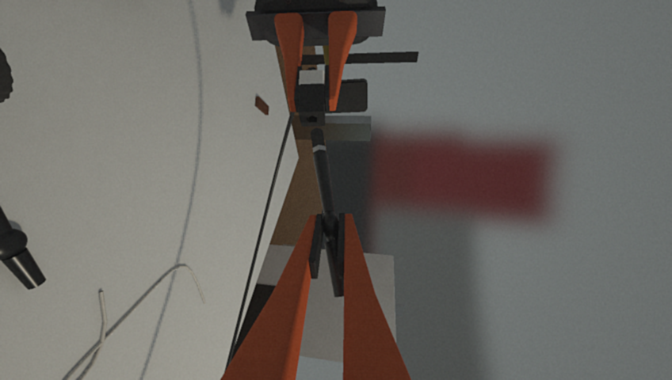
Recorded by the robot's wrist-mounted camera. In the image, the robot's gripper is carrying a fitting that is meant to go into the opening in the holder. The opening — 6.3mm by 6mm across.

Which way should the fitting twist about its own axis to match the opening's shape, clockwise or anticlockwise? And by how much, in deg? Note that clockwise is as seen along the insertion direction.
Unclear from this view: probably between 16° clockwise and 18° anticlockwise. I'd look again from closer, or from another side.
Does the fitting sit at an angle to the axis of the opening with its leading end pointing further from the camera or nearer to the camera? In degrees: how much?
Further, 1°
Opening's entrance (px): (312, 119)
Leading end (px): (316, 130)
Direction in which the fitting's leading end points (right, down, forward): [-0.15, -0.94, 0.31]
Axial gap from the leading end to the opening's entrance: 6 mm
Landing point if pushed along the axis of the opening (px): (316, 120)
